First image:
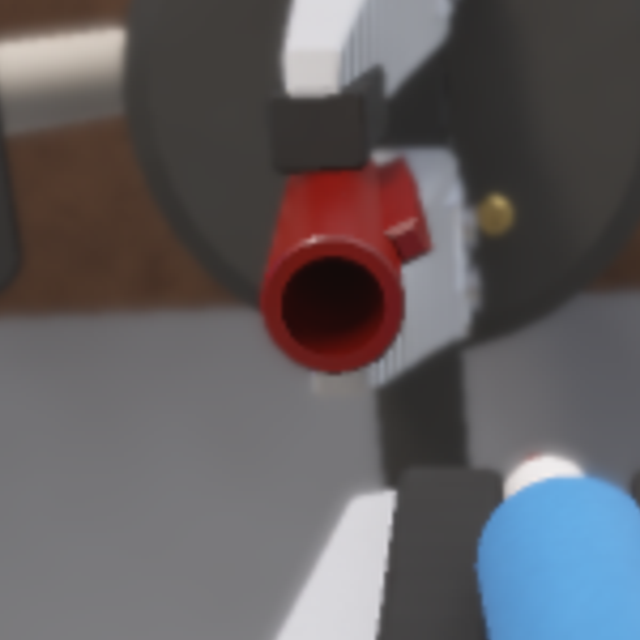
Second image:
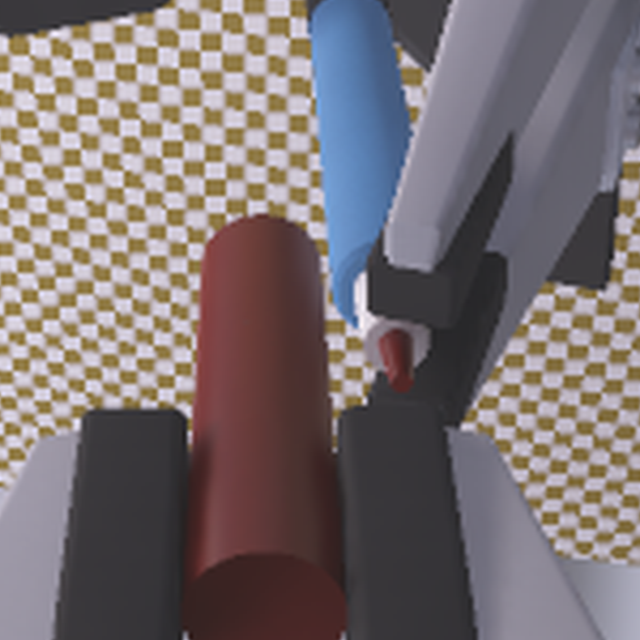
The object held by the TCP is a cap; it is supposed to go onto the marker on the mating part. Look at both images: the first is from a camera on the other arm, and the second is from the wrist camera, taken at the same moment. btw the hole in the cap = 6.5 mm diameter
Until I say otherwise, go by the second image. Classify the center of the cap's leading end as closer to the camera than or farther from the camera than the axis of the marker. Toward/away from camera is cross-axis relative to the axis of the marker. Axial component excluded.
Closer

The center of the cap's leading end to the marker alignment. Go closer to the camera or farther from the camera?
Farther
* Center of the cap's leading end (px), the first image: x=333, y=306
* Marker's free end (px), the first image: x=536, y=467
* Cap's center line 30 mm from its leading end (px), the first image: x=337, y=217
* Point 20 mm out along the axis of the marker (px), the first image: x=507, y=379
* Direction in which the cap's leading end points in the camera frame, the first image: [0.13, 0.26, -0.96]
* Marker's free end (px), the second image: x=401, y=383
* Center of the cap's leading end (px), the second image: x=261, y=265
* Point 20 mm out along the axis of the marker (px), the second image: x=425, y=544
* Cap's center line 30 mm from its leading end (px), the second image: x=263, y=516
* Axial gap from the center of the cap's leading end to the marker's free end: 2 mm
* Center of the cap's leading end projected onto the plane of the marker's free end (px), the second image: x=261, y=253
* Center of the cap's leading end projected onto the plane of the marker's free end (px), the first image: x=332, y=314
